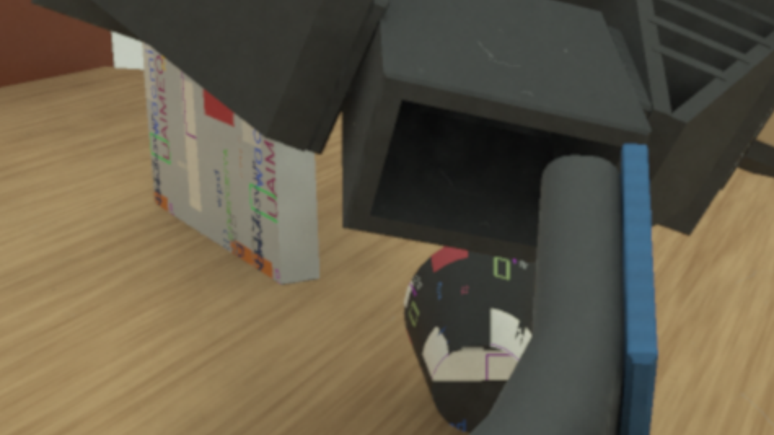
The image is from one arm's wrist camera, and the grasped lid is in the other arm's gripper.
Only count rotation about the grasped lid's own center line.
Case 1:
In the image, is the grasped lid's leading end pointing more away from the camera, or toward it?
Toward
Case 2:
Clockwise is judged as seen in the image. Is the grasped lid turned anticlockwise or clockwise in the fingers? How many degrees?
Anticlockwise, 8.8°
